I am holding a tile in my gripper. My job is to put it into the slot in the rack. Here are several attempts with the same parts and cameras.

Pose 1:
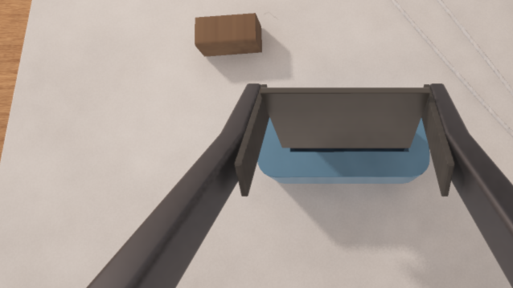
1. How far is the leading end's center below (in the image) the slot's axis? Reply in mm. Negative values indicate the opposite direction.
+2.2
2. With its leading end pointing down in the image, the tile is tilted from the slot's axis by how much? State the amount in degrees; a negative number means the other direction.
+11.0
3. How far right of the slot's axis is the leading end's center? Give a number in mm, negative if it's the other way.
-1.4
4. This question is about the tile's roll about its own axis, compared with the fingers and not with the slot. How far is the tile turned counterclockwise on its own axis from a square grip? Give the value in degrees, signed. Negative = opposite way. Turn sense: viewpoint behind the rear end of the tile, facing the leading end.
0.0
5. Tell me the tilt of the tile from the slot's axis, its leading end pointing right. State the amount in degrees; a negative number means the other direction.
+0.1
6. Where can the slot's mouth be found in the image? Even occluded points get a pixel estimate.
[349, 147]
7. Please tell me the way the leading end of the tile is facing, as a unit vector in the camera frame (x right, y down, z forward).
[0.00, 0.45, 0.90]

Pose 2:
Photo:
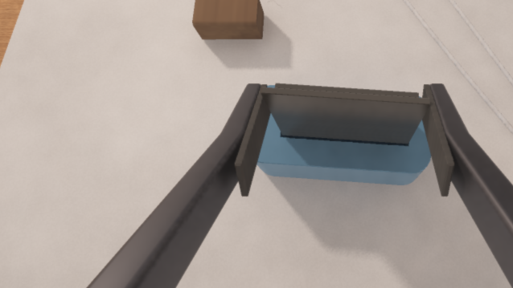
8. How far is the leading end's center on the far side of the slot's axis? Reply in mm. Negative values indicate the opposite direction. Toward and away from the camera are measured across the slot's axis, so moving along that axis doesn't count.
-0.3
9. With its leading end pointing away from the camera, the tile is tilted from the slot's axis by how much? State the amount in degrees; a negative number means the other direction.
0.0
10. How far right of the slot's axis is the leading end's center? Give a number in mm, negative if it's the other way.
+0.2
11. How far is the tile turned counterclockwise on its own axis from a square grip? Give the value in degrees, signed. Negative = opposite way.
-4.0
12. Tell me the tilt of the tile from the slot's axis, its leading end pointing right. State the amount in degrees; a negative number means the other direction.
0.0
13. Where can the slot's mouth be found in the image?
[344, 137]
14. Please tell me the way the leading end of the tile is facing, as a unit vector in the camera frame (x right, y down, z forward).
[-0.01, 0.33, 0.94]

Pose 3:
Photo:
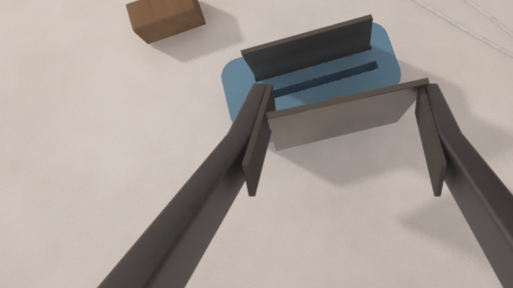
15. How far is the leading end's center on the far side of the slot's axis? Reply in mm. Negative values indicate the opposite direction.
-24.2
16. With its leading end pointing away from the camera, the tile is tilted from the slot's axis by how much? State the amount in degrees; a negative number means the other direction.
-0.9
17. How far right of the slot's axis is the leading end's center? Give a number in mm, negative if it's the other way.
+3.2
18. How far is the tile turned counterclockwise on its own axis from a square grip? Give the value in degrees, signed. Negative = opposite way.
+15.3
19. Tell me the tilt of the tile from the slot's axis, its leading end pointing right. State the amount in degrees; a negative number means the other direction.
-7.1
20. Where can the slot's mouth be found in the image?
[319, 81]
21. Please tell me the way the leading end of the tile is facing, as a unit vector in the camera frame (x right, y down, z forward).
[-0.12, 0.30, 0.95]

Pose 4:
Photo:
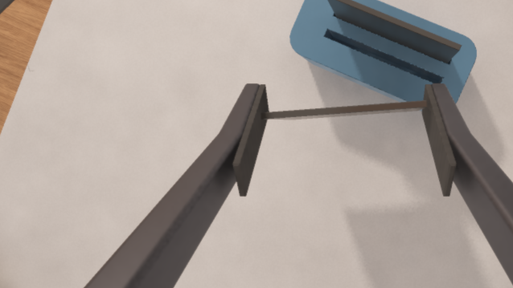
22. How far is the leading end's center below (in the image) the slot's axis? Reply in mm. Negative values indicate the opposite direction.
+22.2
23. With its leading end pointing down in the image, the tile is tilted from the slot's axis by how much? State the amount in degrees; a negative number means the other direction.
0.0
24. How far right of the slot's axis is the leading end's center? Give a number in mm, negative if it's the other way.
-10.8
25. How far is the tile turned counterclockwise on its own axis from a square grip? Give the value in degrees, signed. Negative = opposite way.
+4.1
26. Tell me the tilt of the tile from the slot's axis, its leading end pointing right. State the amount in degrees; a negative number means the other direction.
0.0
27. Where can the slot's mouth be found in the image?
[382, 56]
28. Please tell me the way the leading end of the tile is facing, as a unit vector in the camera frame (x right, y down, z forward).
[0.11, 0.02, 0.99]

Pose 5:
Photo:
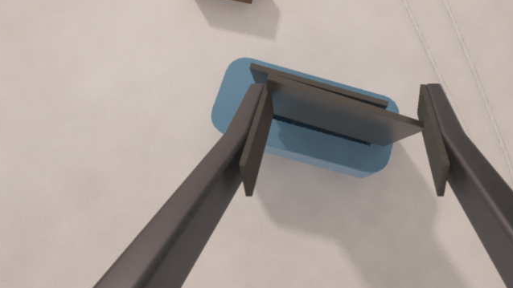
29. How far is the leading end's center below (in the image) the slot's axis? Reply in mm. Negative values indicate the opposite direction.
+1.4
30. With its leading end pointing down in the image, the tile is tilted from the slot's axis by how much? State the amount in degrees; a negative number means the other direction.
-1.4
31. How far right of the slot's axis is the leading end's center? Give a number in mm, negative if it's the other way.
+5.7
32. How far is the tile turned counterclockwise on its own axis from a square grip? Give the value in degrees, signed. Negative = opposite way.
-14.8
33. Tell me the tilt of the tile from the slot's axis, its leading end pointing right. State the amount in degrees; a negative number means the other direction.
-6.3
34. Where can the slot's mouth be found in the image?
[310, 124]
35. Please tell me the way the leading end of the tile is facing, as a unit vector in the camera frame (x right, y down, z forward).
[-0.22, 0.20, 0.96]

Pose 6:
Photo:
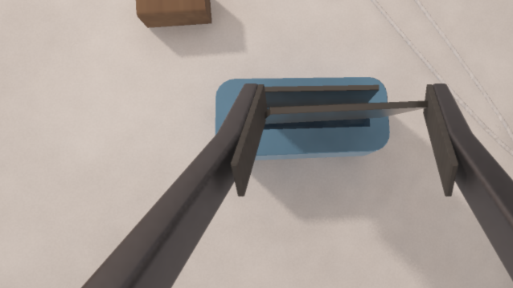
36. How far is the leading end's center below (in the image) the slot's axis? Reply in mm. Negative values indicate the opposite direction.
-0.4
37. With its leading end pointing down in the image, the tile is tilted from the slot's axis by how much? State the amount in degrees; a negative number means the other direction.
-4.8
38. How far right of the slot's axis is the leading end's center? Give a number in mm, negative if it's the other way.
+4.0
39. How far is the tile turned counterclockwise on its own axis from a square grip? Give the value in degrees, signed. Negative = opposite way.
+4.2
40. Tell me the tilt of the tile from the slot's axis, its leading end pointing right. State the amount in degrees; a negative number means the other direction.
-8.6
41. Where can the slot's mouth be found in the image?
[310, 123]
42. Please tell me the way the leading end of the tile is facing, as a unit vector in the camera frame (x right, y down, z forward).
[-0.28, 0.09, 0.96]

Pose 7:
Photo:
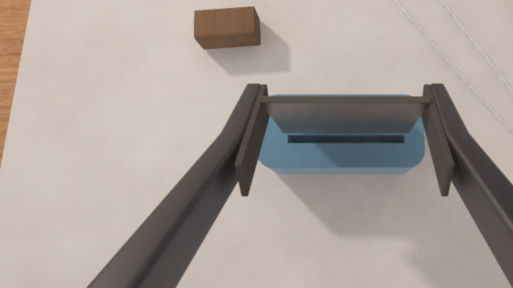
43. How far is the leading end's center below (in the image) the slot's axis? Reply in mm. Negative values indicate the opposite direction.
0.0
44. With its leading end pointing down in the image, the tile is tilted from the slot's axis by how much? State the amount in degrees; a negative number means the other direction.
0.0
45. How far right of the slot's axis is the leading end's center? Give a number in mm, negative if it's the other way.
0.0
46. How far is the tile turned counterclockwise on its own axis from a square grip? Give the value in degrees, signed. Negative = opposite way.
0.0
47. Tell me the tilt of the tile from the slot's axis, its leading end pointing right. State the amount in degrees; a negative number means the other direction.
0.0
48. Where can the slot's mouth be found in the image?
[346, 138]
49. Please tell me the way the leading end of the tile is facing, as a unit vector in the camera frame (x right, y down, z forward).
[0.00, 0.25, 0.97]
